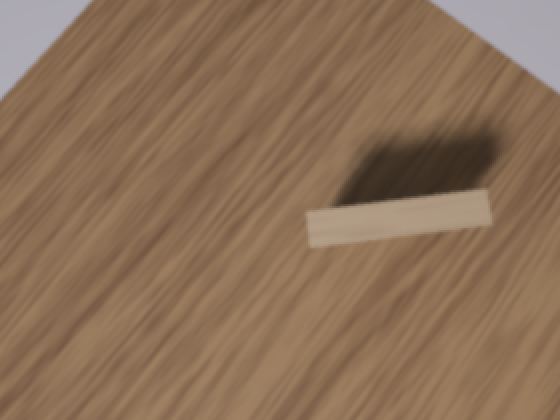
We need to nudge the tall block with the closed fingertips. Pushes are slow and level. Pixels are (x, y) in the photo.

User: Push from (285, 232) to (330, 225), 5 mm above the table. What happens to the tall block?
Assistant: It slides along with almost no turn.
